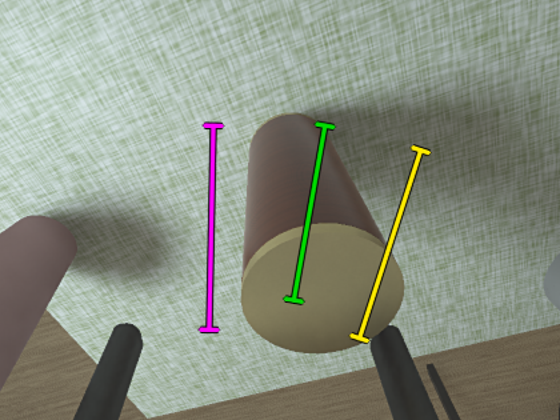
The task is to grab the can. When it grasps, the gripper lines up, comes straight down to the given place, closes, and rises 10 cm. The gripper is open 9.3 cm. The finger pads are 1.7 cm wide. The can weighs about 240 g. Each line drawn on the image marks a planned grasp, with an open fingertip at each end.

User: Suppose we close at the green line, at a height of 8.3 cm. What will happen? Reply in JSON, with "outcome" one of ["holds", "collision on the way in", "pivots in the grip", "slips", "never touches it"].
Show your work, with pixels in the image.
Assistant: Open fingertips: (293, 300) and (325, 125)
Way in: clear.
The fingers overlap it by 5.1 cm from their tips.
Width at the pads: 5.3 cm
Once gripped, the pads press on it head-on.
Weight: about 240 g
Center of mass: (300, 201), 0.2 cm horizontally from the middle of where it's gripped
The pads can hold that.
Answer: {"outcome": "holds"}
